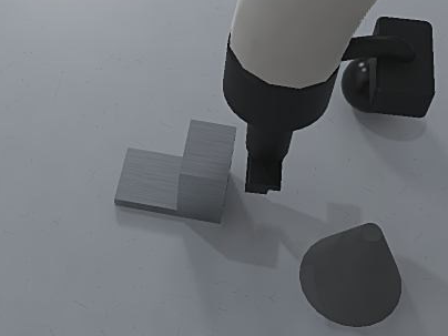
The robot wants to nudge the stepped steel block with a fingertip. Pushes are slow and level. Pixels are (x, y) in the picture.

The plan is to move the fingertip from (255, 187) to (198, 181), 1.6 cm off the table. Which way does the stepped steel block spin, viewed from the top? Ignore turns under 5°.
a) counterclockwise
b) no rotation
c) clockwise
b

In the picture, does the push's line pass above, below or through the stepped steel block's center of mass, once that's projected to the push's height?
Through it

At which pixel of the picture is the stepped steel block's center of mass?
(195, 174)
